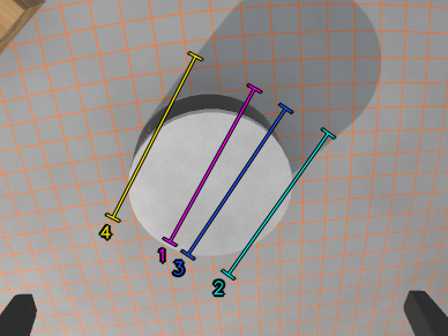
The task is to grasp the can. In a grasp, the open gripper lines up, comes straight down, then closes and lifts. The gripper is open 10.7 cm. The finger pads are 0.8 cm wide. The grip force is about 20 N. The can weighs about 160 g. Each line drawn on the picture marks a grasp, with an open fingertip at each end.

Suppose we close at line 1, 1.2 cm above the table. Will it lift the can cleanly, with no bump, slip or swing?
Yes.
